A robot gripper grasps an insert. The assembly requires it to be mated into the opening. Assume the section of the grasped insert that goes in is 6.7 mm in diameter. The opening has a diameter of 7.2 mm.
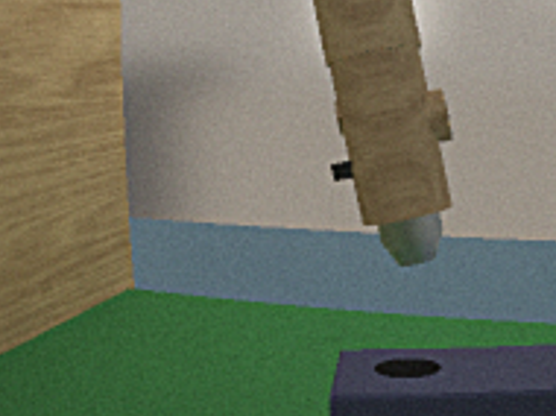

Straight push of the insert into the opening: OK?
Not yet. Tilt the insert's back end 11° right and 3° towards the camera, pivoting on its tip. Move the insert 1.2 mm left. Then slide it straight in.
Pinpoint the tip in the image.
(417, 262)
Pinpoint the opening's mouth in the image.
(407, 368)
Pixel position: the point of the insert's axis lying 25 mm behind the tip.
(368, 27)
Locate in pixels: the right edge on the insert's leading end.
(435, 258)
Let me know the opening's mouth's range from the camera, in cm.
8.8 cm
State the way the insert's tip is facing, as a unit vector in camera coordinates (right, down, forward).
[0.21, 0.98, -0.01]
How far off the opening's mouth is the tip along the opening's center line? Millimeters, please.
11.6 mm
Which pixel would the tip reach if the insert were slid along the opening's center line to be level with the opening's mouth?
(418, 368)
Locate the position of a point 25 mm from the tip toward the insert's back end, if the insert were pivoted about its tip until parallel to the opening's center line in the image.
(413, 20)
